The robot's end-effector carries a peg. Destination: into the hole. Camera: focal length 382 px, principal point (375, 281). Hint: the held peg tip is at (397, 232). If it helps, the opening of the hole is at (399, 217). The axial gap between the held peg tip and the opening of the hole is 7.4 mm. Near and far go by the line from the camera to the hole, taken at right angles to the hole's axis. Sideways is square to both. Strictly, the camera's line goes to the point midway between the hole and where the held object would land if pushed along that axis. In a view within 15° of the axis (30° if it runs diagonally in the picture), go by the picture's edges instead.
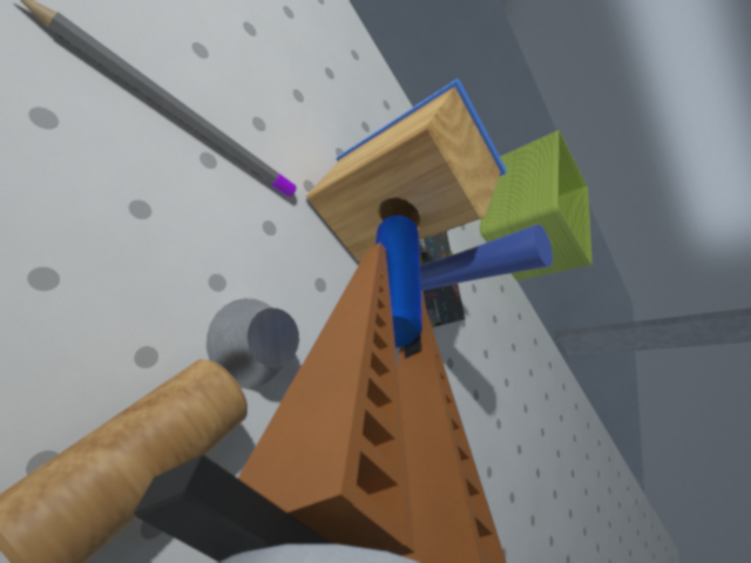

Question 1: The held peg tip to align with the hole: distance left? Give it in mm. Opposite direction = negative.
3
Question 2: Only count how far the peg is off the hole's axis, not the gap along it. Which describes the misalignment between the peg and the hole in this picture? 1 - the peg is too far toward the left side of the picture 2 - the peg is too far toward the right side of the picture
2
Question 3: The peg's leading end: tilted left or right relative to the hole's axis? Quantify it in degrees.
left, 15 degrees
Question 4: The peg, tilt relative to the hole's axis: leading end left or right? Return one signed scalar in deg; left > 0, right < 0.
15
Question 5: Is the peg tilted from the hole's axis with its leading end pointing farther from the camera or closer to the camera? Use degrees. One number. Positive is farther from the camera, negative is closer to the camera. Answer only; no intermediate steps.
13
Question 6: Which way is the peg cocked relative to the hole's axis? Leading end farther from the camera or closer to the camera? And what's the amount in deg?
farther, 13 degrees
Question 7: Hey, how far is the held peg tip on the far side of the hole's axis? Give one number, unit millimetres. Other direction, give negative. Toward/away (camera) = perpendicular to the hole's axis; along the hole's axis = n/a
3
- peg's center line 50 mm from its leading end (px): (395, 294)
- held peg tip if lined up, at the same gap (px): (394, 225)
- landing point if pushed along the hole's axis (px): (402, 224)
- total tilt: 20 degrees
